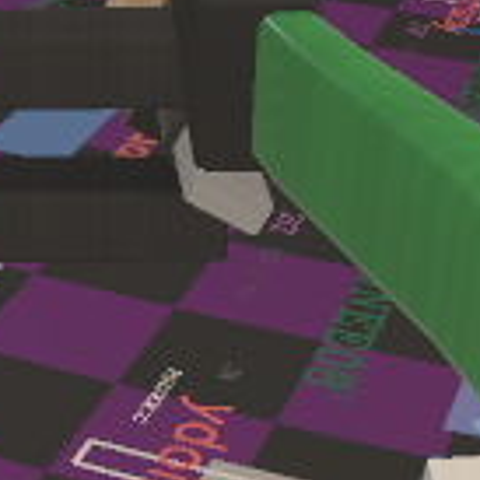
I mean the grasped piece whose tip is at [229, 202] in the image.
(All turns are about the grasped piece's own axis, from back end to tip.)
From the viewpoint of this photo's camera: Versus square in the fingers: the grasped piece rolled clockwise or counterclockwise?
Clockwise
